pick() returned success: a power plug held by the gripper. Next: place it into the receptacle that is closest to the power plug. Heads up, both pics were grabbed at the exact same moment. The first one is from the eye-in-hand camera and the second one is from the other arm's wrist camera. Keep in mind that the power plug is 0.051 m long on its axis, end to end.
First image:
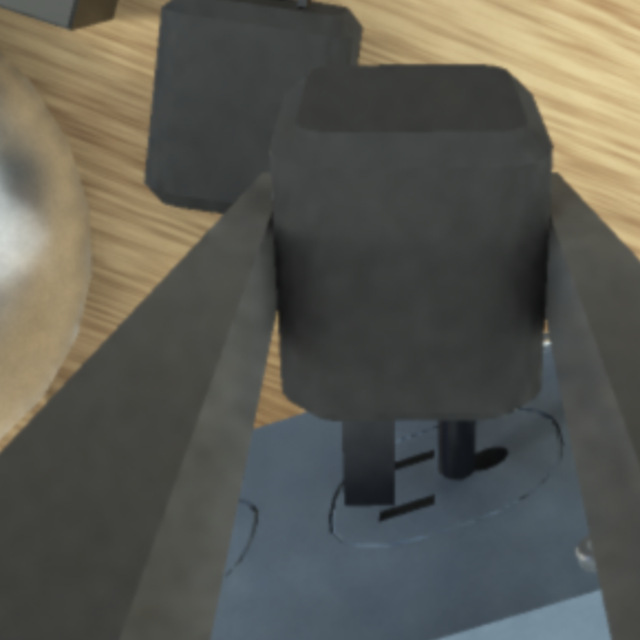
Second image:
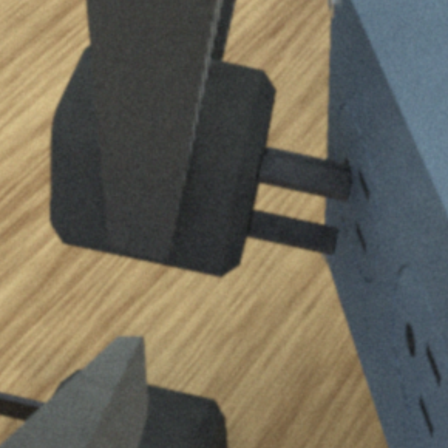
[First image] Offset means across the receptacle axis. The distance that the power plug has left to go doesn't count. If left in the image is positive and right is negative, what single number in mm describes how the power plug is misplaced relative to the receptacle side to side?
+4.1 mm
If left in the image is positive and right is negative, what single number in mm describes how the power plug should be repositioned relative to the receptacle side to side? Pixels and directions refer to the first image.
-4.1 mm
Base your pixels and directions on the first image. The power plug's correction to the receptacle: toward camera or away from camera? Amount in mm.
Away from camera, 2.1 mm.
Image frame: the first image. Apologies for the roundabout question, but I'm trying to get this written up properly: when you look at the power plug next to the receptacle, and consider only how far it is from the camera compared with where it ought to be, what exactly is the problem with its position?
It's too close to the camera
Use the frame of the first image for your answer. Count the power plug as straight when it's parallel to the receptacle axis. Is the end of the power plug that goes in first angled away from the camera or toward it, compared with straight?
away
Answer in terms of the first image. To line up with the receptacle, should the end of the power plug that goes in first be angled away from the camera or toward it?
toward
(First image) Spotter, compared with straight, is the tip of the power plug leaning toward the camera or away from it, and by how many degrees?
Away from the camera, 13°
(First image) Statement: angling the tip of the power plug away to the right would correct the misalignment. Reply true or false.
true
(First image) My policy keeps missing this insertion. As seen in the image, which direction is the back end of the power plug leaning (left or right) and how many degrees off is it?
Right, 18 degrees
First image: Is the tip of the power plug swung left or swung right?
It's swung left.
